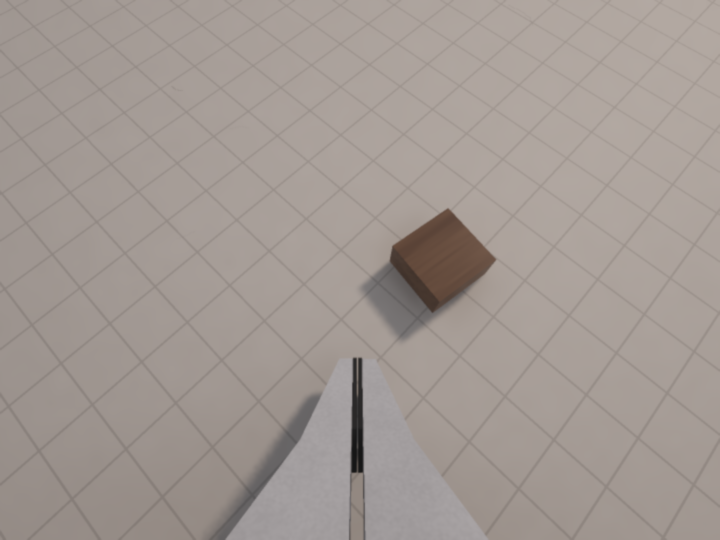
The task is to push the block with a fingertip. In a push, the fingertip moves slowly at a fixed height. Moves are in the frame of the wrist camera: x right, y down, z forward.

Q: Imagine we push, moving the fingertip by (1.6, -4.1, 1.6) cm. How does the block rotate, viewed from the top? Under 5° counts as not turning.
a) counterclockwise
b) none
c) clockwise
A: c
